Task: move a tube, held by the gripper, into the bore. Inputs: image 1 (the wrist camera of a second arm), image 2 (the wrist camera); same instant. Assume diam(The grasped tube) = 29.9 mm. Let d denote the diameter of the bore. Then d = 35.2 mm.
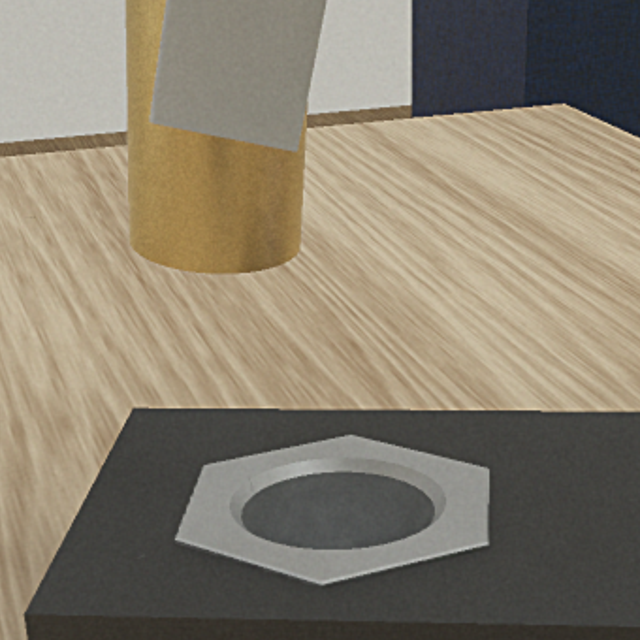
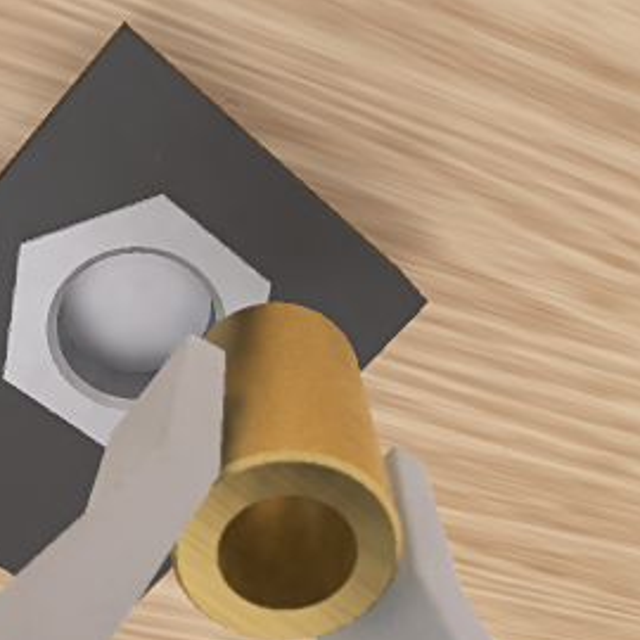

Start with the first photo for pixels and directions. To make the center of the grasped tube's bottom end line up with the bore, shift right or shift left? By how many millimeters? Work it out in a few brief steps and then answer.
Tip at [215, 241], bore at [337, 501]
Gap along the axis ≈ 43.6 mm
Pushed straight in, it lands at [230, 471]
Its miss has a component of 105.8 px left
Scale that way ≈ 5.41 px/mm
Offset = 105.8 / 5.41 = 19.6 mm
=> right, 19.6 mm
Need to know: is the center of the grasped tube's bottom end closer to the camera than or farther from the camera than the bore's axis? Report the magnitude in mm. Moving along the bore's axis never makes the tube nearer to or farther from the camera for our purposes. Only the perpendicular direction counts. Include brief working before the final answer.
The first photo: tip at [215, 241], bore at [337, 501]
The second photo: tip at [274, 380], bore at [137, 332]
Let g be the gap along the axis, d the offset away from the first photo's camera, and s the offset to the right in the first photo
s ≈ -19.5 mm
In the first photo it looks 45.7 mm out along the axis: 0.91 g + 0.42 d + 0.02 s = 45.7
In the second photo it looks 23.6 mm across the axis (right is positive): 0.83 d - 0.56 s = 23.6
Solving: g = 43.6 mm, d = 15.3 mm
=> farther, 15.3 mm
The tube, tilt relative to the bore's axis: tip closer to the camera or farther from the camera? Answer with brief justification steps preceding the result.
If it were straight, the tube would be seen about 75° from end-on
It's seen about 69° from end-on
Its rear end leans 75 - 69 = 6° closer to the camera, so its tip points farther from the camera
=> farther
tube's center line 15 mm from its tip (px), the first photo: [216, 154]
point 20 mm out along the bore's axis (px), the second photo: [139, 370]
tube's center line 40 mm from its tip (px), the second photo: [284, 512]
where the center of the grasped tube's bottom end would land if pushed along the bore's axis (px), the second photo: [244, 295]
